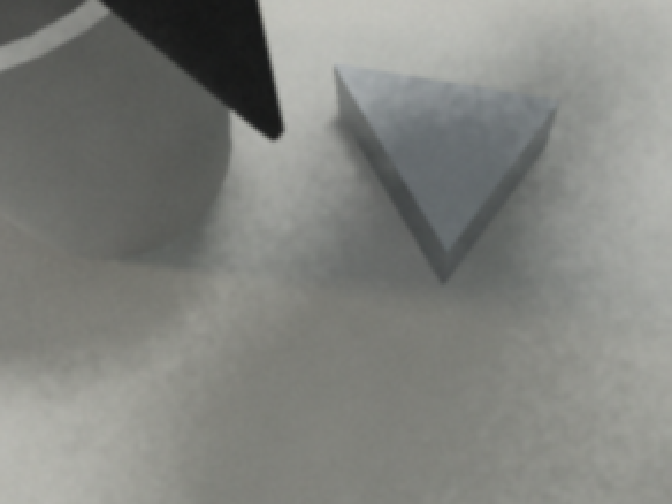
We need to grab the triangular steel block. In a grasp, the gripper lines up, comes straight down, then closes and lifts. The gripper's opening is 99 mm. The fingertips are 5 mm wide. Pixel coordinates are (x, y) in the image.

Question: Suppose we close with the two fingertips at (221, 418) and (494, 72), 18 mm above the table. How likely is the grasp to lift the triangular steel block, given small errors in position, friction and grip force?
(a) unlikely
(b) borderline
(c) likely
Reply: b
